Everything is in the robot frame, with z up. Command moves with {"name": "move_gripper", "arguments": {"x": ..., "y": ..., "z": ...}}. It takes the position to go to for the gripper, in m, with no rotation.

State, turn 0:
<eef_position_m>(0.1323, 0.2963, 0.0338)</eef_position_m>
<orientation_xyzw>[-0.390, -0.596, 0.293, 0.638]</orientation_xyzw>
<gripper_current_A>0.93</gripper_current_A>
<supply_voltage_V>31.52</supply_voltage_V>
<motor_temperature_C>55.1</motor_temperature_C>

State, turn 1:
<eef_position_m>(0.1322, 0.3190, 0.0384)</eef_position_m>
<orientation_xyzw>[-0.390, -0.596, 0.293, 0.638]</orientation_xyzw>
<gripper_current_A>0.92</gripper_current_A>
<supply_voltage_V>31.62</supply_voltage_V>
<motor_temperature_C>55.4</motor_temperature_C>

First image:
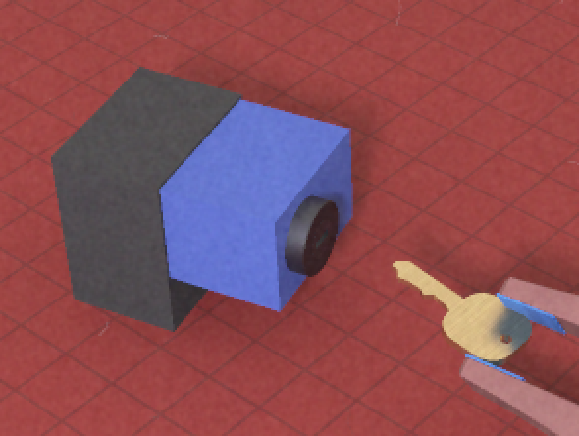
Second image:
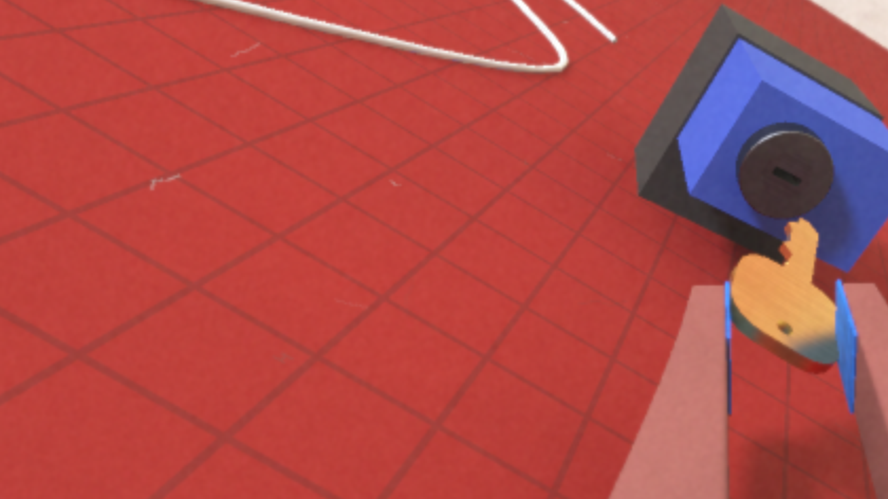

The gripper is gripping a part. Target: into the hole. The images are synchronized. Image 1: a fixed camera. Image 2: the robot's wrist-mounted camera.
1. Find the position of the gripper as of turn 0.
(0.1323, 0.2963, 0.0338)
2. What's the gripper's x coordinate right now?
0.1322
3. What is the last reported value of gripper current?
0.92 A
